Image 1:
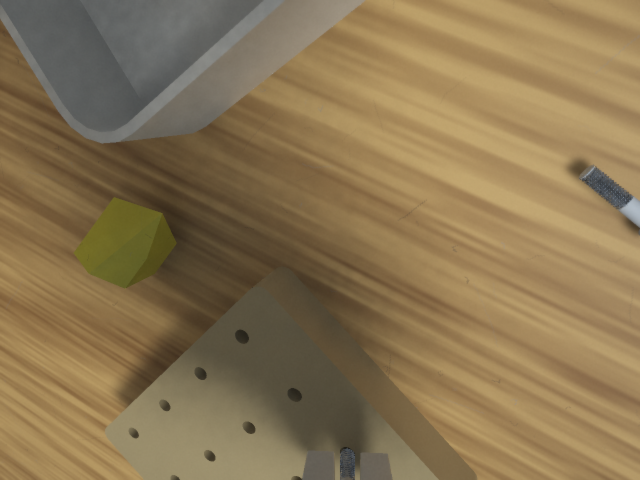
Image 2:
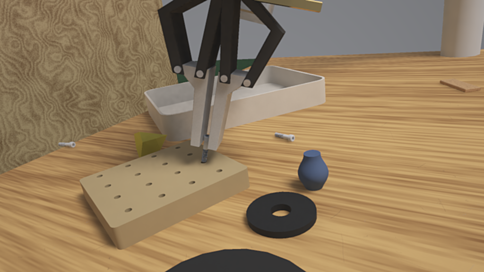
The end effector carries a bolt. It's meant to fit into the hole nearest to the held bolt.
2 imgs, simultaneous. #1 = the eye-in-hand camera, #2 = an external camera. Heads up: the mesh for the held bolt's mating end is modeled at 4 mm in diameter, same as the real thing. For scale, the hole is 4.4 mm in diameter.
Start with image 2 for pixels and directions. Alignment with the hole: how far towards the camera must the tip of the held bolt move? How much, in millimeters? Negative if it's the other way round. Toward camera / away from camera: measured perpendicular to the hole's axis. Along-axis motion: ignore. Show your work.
Image 2: leading end at (203, 160), hole at (203, 162)
Image 1: leading end at (347, 454), hole at (347, 453)
Let g be the gap along the axis, d the offset away from image 2's camera, and s the offset to the right in image 2
s ≈ 0.3 mm
In image 2 it looks 0.8 mm out along the axis: 0.91 g + 0.41 d = 0.8
In image 1 it looks 0.1 mm out along the axis: 0.72 g - 0.56 d - 0.4 s = 0.1
Solving: g = 0.7 mm, d = 0.5 mm
Answer: +0.5

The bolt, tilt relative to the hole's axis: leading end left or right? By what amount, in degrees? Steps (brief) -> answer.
Leading end at (203, 160)
20 mm back along its center line: (207, 136)
If it were straight, that would be at (199, 136)
The difference has a component of 7.9 px right
At about 1.39 px/mm, that's 7.9 / 1.39 = 5.7 mm
Its rear end leans asin(5.7 / 20) = 17° that way, so its leading end points left
Answer: 17° left
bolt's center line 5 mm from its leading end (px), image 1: (347, 468)
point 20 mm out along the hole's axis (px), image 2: (199, 137)
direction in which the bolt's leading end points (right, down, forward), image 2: [-0.16, 0.92, 0.35]
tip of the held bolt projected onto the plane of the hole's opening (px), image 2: (204, 161)
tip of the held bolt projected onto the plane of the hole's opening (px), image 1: (348, 452)
